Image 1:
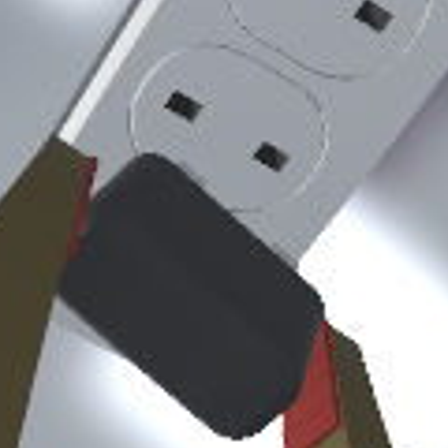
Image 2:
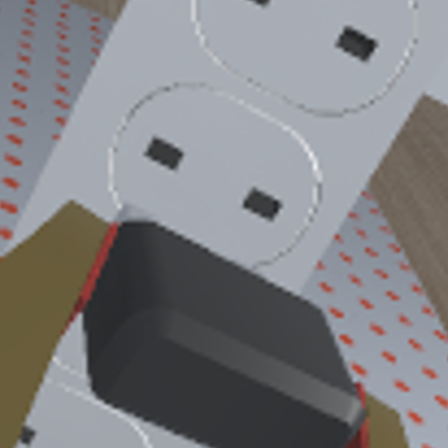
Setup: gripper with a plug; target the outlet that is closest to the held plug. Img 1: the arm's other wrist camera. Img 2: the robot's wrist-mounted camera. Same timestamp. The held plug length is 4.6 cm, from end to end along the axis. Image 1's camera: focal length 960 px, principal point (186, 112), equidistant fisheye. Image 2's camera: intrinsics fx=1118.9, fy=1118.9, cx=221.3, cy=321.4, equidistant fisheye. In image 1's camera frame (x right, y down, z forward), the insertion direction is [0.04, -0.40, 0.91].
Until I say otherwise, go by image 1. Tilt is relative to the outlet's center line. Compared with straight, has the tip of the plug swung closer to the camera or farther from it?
farther
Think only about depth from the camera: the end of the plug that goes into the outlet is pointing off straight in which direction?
Away from the camera
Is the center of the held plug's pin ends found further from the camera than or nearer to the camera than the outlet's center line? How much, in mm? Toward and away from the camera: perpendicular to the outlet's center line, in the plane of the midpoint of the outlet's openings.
Further, 0.6 mm
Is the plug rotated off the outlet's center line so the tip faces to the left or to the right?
Right
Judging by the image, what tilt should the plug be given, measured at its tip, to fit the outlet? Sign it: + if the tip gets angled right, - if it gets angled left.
-13°
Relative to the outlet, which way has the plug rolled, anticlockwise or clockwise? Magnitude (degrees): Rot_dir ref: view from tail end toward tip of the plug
Clockwise, 7 deg
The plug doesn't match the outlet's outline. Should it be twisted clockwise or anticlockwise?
anticlockwise
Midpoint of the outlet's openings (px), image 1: (228, 132)
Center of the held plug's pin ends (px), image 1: (234, 218)
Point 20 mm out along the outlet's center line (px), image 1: (228, 176)
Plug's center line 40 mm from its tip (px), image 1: (174, 317)
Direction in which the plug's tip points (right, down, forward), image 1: [0.26, -0.25, 0.93]
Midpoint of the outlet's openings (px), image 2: (213, 179)
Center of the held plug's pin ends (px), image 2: (190, 245)
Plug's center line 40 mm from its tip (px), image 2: (228, 388)
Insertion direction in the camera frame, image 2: [0.07, -0.45, 0.89]
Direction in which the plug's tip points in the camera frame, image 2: [-0.16, -0.56, 0.81]
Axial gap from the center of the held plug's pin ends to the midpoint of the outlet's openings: 35.4 mm
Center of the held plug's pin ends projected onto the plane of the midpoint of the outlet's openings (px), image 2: (208, 177)
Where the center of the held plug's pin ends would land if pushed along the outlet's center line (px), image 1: (233, 134)
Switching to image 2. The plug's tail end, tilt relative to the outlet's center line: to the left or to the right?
Right
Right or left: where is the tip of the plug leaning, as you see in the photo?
left
